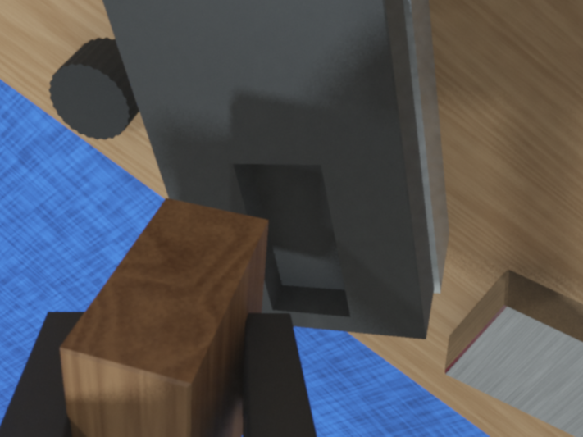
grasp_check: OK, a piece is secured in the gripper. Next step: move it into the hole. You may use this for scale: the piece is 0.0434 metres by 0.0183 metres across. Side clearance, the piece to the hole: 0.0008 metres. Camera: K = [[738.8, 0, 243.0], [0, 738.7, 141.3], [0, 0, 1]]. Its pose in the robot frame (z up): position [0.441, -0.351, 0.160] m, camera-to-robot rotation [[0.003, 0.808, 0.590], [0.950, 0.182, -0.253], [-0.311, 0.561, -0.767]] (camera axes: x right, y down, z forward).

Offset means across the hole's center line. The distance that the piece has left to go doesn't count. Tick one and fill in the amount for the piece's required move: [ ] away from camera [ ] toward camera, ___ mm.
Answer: Away from camera, 11.9 mm
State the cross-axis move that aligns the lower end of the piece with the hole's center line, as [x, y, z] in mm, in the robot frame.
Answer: [14.2, 6.7, 0.0]
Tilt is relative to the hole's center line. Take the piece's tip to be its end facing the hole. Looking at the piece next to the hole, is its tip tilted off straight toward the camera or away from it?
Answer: Its tip is tilted off away from the camera.
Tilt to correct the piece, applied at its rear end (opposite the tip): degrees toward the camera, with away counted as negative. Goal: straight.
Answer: -7°
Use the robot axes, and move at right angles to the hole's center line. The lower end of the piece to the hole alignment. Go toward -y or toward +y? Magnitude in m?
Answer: 0.0067 m +y
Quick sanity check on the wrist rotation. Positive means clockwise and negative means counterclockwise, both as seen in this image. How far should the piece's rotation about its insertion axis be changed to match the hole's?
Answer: -13°
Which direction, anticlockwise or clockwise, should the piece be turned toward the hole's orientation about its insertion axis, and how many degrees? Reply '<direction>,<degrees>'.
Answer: anticlockwise,13
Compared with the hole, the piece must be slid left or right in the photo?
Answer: Right
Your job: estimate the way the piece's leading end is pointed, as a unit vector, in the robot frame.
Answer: [0.11, -0.02, -0.99]
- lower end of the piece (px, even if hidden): (214, 304)
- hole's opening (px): (294, 244)
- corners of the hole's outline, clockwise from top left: (233, 163), (320, 164), (350, 317), (272, 310)
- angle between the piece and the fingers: 18°
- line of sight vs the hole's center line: 45°
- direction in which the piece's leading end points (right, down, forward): [0.29, -0.47, 0.83]
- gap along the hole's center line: 0.0342 m
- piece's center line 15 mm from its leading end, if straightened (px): (183, 368)
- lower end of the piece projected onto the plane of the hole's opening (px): (267, 190)
